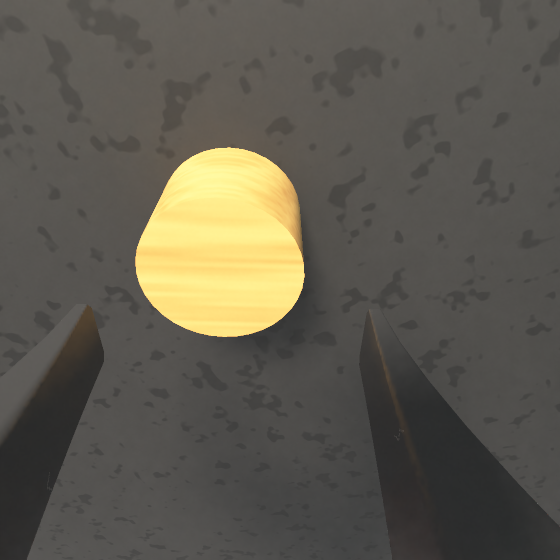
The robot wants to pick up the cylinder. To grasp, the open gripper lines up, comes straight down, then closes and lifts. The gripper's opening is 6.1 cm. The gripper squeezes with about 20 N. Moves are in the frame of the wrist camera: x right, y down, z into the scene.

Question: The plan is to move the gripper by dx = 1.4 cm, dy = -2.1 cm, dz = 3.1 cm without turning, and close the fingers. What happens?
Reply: A finger hits the cylinder on the way in.
